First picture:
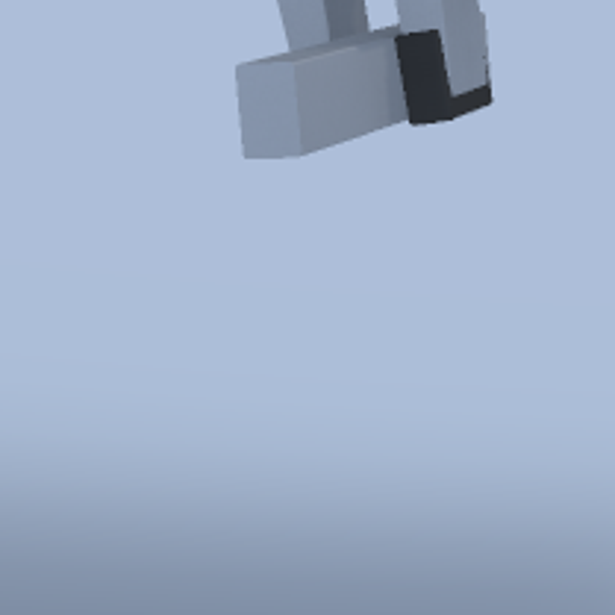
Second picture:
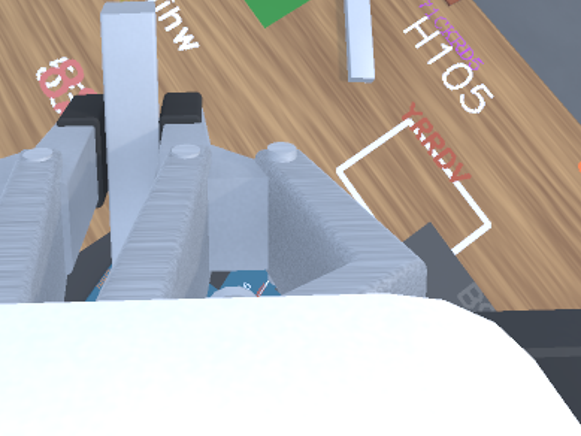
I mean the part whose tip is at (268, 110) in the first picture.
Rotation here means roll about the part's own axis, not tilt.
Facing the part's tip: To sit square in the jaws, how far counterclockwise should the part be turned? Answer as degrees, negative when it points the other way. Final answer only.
+5
